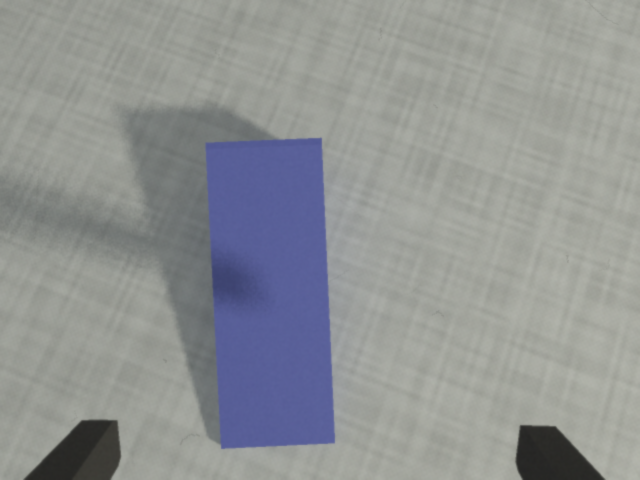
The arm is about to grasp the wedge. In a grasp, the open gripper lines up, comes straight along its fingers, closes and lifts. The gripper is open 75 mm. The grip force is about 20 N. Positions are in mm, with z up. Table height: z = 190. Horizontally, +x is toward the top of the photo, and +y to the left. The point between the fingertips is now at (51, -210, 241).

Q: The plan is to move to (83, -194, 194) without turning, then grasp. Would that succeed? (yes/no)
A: yes
